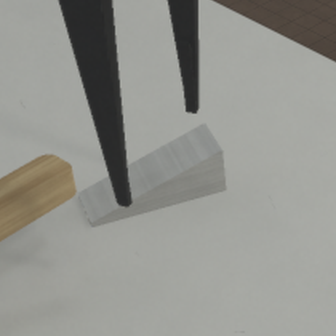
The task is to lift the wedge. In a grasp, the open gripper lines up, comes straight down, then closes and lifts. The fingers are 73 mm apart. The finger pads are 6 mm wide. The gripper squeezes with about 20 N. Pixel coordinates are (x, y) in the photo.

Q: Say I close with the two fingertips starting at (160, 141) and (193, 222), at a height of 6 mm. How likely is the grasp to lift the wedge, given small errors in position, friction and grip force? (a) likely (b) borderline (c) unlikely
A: a
